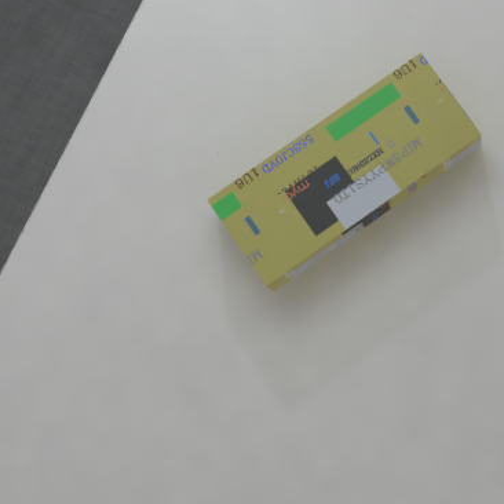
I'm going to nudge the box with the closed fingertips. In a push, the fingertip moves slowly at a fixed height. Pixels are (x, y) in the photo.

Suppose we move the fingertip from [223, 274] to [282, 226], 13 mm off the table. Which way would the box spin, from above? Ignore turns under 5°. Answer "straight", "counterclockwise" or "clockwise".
straight
